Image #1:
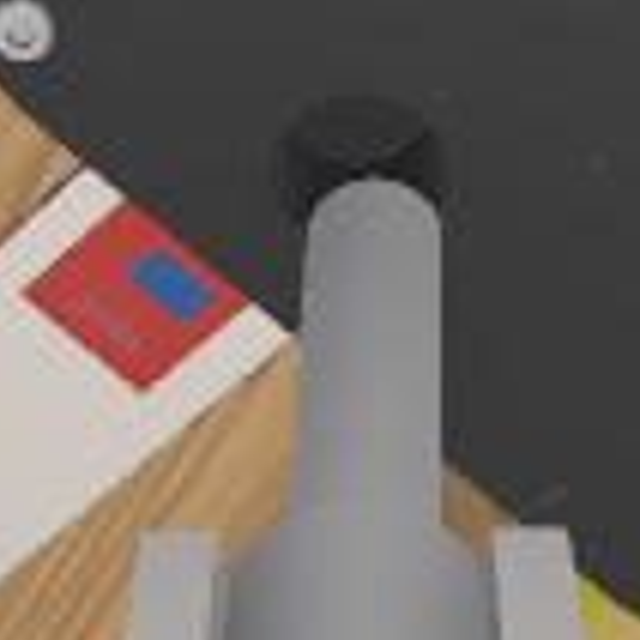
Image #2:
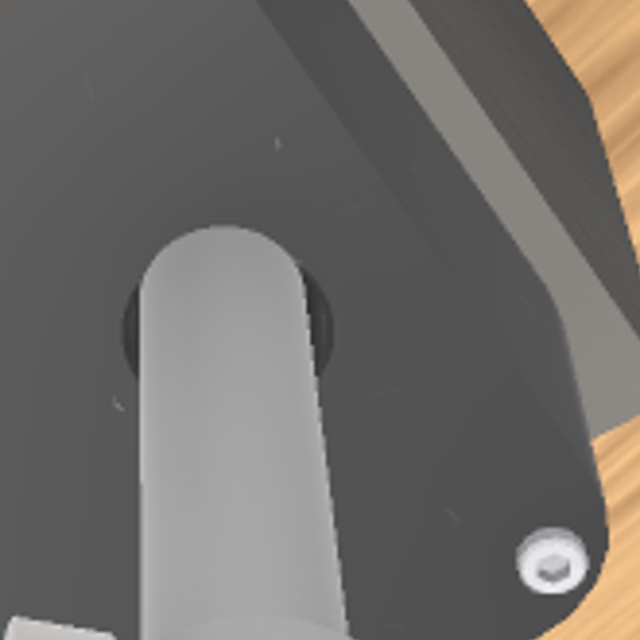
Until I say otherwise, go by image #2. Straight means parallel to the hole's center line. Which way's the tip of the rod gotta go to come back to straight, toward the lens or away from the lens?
Toward
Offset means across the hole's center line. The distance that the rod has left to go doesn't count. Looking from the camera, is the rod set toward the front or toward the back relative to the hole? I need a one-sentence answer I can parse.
It is set toward the front.
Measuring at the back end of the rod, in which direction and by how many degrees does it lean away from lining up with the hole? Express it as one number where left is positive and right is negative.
-2°
